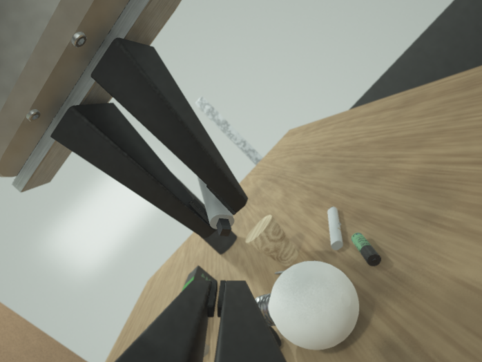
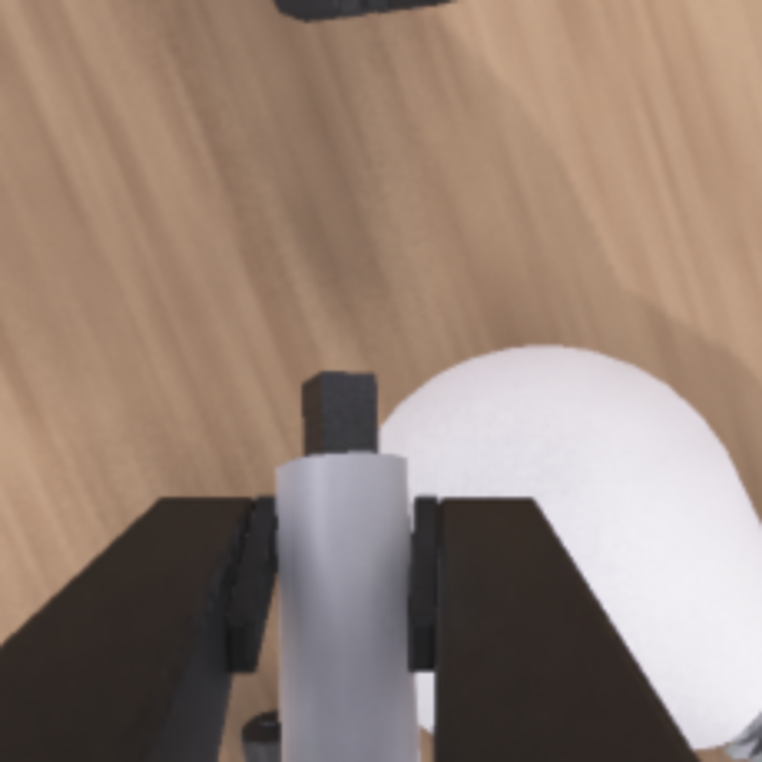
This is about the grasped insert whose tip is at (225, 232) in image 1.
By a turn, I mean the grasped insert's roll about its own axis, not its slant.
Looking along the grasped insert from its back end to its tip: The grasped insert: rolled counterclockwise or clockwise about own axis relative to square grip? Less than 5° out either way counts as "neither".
Clockwise

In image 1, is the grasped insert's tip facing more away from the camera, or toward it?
Toward

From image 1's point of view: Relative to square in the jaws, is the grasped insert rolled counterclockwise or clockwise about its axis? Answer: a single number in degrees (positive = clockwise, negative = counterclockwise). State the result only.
-24

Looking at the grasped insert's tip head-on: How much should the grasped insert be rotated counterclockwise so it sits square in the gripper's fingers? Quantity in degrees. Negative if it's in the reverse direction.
-24

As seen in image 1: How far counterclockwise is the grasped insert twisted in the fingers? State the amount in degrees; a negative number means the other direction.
24
